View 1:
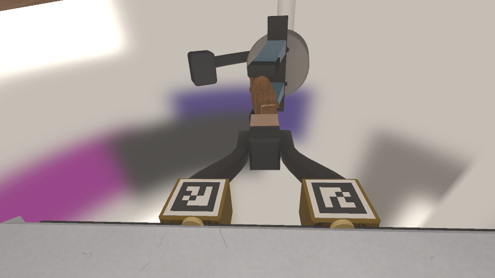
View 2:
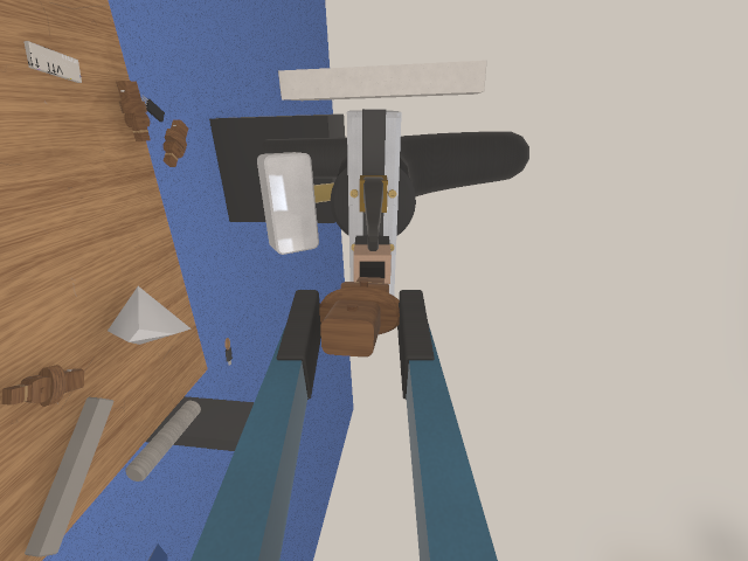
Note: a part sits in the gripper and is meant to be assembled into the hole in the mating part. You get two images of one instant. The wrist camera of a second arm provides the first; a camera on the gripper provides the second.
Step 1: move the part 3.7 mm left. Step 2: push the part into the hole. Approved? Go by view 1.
Not yet. Tilt the part's tail end 9 degrees right and 8 degrees away from the camera, pivoting on its tip. Then make that move, and guide it straight in.
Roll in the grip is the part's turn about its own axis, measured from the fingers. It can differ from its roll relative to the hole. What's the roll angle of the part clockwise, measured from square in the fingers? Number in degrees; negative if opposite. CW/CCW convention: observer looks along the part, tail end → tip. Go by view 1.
1
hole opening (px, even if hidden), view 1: (264, 127)
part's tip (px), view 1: (270, 121)
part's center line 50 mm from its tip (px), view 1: (258, 85)
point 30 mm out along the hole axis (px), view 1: (264, 107)
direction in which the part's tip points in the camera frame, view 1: [0.11, 0.60, -0.79]
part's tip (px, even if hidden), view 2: (371, 286)
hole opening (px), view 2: (372, 270)
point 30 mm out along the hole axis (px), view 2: (371, 303)
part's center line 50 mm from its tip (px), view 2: (348, 336)
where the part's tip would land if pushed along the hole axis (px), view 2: (371, 277)
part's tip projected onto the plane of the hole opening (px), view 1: (271, 127)
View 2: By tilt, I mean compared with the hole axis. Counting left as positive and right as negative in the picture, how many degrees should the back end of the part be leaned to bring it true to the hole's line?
-8°
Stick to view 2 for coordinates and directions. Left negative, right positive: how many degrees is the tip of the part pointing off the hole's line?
8°
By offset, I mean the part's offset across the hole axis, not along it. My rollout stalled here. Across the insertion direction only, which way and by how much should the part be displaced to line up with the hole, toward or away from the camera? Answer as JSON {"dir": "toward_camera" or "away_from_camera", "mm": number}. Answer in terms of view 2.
{"dir": "toward_camera", "mm": 3.6}
